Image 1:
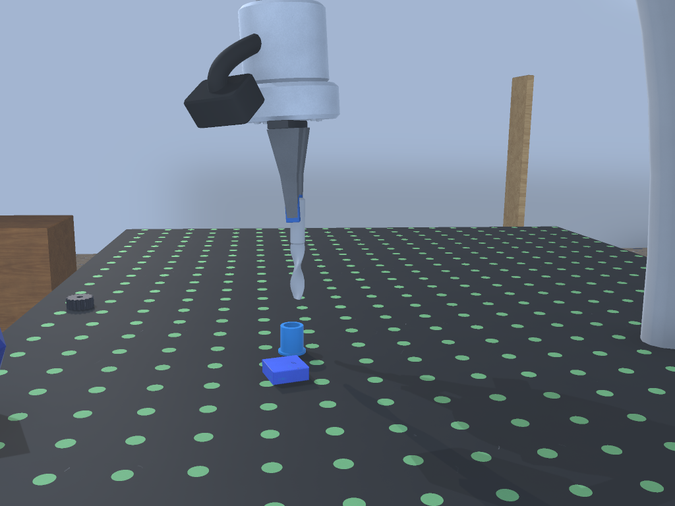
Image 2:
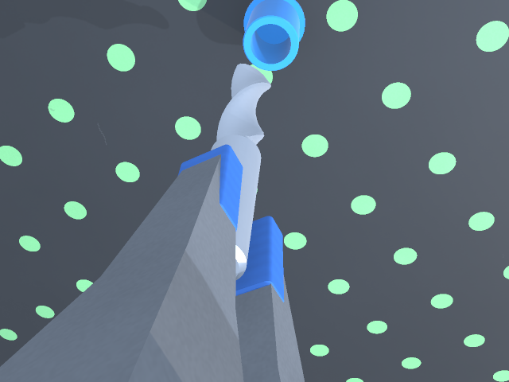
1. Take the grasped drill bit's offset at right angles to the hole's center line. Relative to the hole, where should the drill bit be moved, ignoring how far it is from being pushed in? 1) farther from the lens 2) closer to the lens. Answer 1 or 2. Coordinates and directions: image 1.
1

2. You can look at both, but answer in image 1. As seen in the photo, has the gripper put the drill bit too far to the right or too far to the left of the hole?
It has put it too far to the right.
